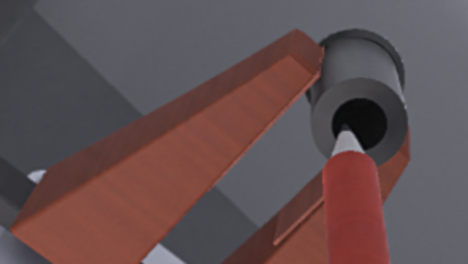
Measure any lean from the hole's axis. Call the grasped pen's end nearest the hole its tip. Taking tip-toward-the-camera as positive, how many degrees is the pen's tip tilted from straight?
9 degrees
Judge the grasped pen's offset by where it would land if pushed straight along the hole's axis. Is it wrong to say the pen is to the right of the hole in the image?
Yes
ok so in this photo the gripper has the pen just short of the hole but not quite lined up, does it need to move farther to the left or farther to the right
farther to the right
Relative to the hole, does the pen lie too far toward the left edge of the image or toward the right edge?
It lies too far toward the left edge.
